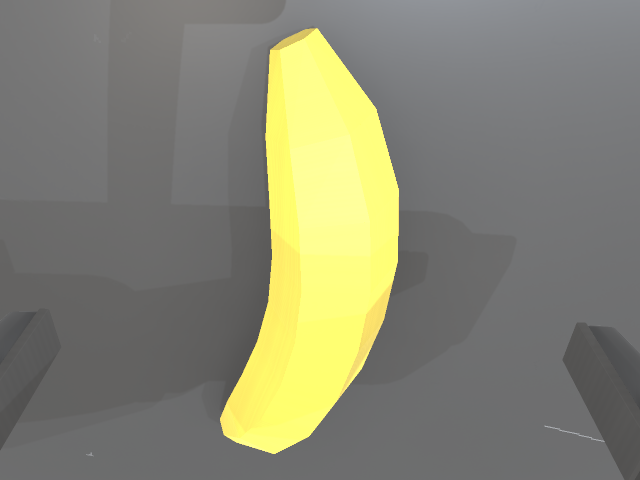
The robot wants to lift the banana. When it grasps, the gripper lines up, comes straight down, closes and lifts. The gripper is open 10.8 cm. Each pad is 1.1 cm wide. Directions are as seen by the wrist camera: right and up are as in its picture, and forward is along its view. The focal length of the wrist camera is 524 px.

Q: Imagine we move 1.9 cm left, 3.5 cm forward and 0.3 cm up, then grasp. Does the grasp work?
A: Yes
